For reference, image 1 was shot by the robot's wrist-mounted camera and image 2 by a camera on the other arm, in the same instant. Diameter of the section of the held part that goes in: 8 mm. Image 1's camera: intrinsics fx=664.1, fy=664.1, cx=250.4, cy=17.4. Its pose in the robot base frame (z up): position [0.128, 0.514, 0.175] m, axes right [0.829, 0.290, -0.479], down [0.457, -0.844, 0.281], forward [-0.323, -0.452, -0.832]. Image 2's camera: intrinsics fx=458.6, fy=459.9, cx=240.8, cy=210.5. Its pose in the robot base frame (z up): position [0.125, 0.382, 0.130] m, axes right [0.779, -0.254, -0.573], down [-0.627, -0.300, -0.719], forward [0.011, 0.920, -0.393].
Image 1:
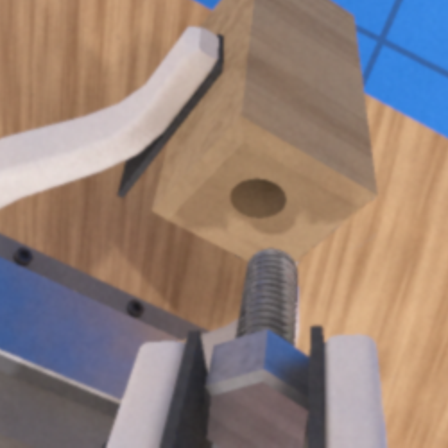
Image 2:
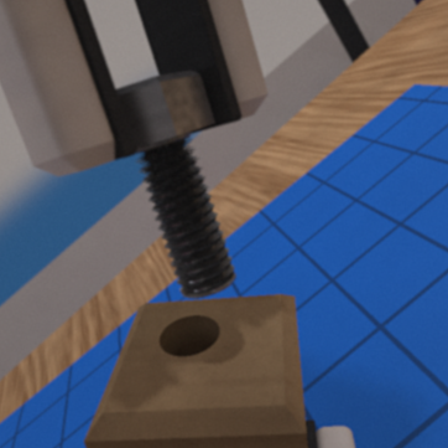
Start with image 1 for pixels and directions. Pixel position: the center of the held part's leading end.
[272, 269]
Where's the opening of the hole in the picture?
[258, 198]
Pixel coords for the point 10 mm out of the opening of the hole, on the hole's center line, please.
[254, 250]
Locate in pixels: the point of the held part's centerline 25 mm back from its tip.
[258, 409]
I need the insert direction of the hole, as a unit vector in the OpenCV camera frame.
[0.06, -0.53, 0.84]
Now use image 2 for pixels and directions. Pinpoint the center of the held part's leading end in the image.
[209, 285]
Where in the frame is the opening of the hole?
[189, 334]
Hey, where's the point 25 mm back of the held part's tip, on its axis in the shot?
[148, 102]
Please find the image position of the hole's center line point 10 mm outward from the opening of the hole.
[177, 278]
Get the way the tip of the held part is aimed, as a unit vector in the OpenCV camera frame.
[0.29, 0.93, 0.21]
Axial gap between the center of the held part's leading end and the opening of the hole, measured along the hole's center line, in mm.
10 mm
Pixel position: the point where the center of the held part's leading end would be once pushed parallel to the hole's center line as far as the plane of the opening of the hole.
[219, 342]
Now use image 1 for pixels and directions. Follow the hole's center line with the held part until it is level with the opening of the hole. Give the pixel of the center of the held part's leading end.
[274, 218]
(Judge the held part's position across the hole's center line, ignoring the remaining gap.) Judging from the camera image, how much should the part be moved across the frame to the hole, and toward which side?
3 mm toward the left
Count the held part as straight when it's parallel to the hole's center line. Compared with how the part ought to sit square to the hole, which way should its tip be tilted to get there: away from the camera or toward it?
Toward it
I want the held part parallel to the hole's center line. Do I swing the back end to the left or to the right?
Right
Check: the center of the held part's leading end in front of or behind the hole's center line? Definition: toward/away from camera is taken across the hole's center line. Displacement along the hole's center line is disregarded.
Behind
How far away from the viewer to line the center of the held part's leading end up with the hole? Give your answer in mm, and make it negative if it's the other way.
-4
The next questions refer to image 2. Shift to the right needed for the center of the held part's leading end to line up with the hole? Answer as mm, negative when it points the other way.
-4
